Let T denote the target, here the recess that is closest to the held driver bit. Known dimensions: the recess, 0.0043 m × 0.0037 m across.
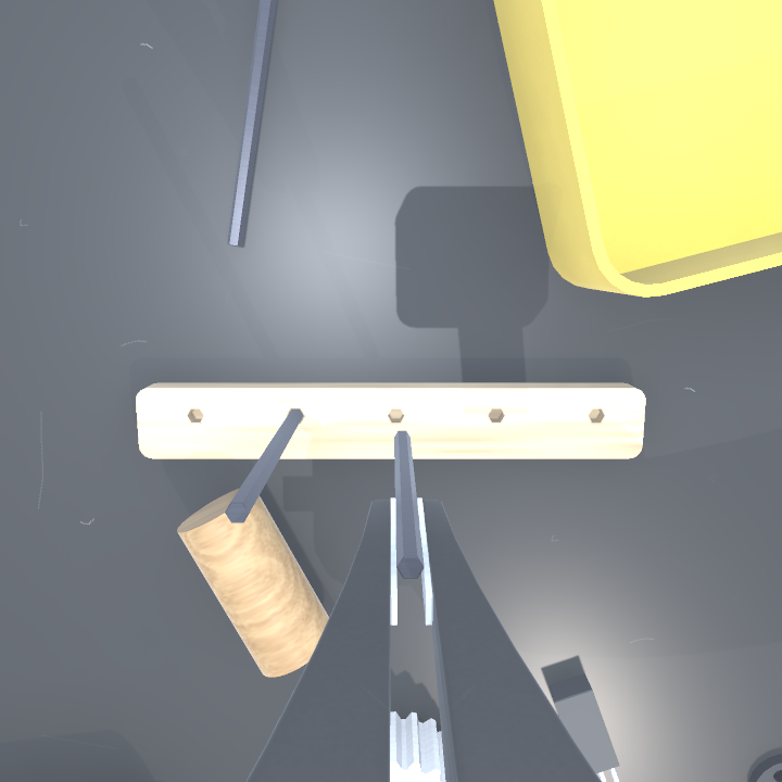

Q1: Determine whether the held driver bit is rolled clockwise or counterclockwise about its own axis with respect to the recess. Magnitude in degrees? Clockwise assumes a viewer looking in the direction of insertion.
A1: 0°
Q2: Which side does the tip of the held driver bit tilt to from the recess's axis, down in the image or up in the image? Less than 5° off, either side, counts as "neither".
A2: neither
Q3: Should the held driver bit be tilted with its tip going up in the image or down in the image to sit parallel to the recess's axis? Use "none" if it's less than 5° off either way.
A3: none
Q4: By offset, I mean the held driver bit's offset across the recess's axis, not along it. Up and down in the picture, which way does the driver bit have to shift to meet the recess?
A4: Up
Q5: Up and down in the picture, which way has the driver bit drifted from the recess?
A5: Down
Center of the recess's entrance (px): [396, 416]
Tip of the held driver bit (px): [402, 437]
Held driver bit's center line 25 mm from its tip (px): [404, 465]
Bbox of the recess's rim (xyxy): [388, 409, 403, 422]
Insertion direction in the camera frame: [0.00, -0.19, 0.98]
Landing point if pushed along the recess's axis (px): [401, 429]
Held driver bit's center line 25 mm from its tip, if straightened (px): [404, 465]
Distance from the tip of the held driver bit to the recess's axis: 4 mm
